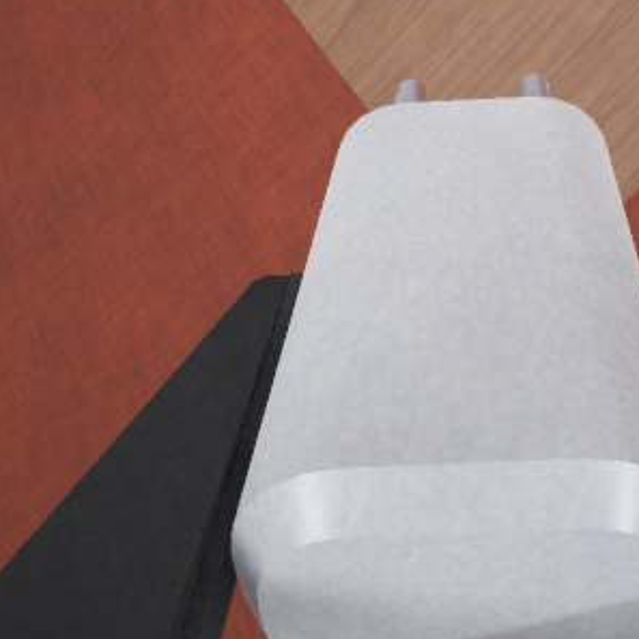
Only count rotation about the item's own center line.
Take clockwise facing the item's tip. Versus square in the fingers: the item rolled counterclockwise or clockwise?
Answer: clockwise
